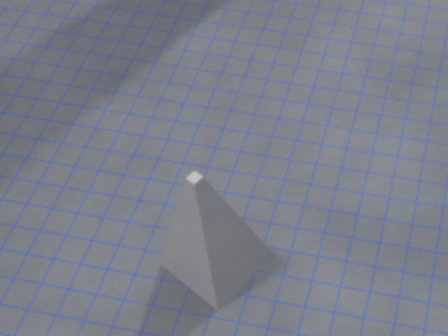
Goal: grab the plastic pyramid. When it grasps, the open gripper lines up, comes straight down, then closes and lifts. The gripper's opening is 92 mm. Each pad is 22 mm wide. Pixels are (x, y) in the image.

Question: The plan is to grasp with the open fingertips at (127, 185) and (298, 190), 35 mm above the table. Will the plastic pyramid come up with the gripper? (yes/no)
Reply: no
